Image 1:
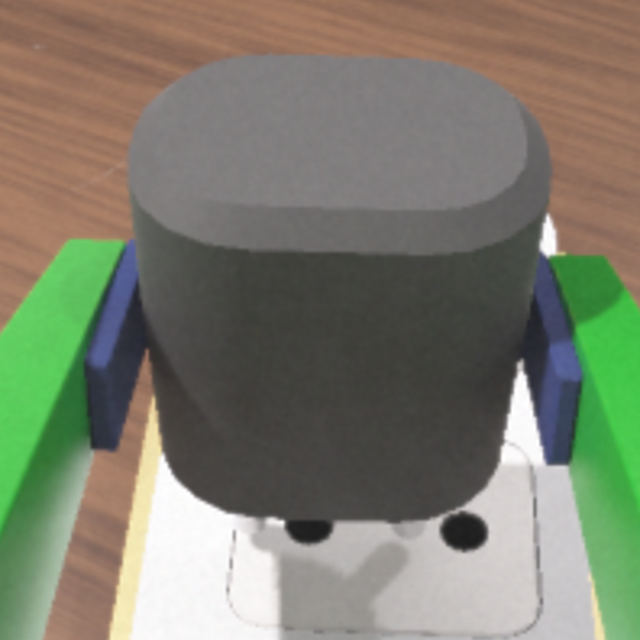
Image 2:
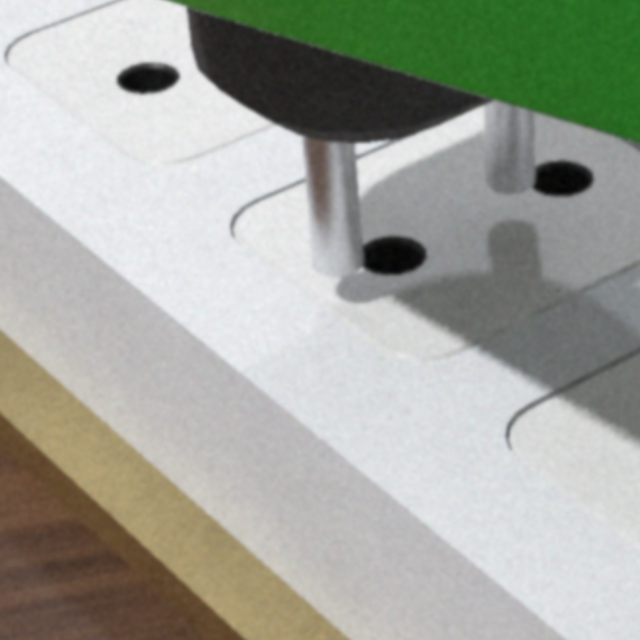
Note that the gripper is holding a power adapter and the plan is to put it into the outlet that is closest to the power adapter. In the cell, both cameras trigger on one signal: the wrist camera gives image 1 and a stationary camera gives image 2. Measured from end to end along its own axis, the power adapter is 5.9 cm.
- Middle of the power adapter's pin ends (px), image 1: [328, 524]
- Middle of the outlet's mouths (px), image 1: [386, 528]
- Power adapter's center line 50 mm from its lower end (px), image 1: [338, 208]
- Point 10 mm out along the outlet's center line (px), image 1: [391, 480]
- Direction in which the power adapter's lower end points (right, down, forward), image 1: [-0.03, 0.72, 0.69]
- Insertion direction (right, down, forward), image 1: [-0.03, 0.72, 0.69]
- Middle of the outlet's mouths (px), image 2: [477, 216]
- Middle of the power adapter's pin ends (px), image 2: [426, 225]
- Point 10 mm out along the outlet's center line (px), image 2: [474, 117]
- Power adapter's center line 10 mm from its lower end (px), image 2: [421, 124]
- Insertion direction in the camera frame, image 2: [0.00, 0.74, 0.68]
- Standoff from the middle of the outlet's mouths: 3.0 mm
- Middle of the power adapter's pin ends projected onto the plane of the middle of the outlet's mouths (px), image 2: [427, 254]
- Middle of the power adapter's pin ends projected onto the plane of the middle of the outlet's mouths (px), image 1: [328, 538]
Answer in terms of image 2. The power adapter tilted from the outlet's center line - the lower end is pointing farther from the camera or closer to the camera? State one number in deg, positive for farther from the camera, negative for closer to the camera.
0.0
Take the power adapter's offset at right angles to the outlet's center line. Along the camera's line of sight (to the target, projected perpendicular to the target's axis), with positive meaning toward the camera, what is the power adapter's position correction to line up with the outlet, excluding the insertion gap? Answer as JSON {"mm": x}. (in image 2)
{"mm": -5.7}
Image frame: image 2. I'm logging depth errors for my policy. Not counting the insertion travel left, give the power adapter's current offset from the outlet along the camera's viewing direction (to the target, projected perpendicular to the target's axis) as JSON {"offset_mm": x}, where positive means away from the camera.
{"offset_mm": -5.7}
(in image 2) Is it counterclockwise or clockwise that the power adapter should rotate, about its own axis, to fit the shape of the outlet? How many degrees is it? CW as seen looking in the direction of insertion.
Clockwise, 1.4 deg
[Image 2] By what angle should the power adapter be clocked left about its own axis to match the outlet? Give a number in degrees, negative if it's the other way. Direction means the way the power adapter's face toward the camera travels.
+1.4
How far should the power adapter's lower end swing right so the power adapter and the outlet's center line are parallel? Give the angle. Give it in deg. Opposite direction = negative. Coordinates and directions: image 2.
0.0
